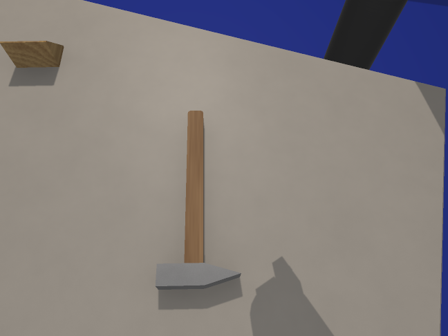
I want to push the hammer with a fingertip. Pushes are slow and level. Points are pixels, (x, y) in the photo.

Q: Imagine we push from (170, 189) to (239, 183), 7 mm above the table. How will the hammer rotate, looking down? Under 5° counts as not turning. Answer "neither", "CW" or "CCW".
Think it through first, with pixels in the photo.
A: In the photo, it goes mostly right.
The center of mass is at (191, 262).
The push's line passes above the center of mass.
Pushing right, above the center of mass, turns it clockwise.
Answer: CW
